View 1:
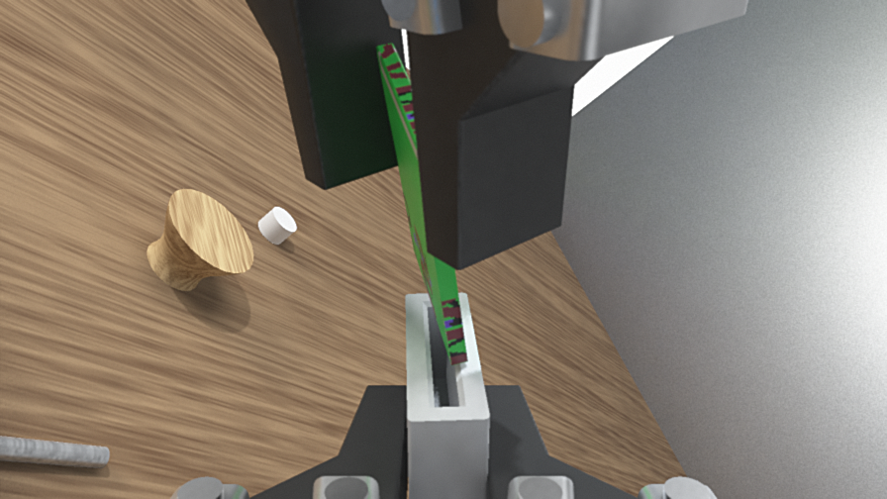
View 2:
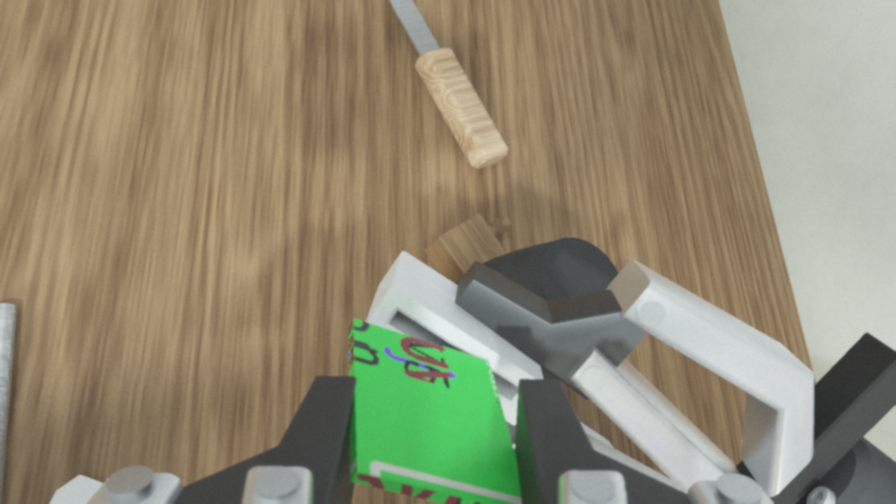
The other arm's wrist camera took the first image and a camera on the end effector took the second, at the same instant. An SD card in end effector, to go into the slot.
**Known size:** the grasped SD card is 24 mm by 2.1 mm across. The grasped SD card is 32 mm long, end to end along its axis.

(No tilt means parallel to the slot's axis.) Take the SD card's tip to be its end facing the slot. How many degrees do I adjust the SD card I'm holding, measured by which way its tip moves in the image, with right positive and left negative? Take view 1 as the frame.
-7°

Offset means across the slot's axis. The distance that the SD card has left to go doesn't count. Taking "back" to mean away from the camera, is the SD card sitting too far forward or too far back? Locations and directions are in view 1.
too far back

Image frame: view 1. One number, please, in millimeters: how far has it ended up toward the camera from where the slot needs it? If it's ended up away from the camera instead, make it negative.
-7 mm

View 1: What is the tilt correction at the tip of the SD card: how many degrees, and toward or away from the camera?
16° toward the camera

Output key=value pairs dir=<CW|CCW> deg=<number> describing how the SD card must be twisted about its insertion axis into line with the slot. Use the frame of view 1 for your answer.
dir=CW deg=9

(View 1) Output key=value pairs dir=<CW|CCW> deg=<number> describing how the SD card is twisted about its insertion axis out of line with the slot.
dir=CCW deg=9

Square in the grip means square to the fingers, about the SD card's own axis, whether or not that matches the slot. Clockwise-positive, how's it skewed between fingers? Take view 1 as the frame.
+25°

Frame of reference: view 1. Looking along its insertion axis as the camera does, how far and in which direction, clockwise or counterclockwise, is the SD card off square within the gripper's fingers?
It's 25° clockwise off square in the fingers.
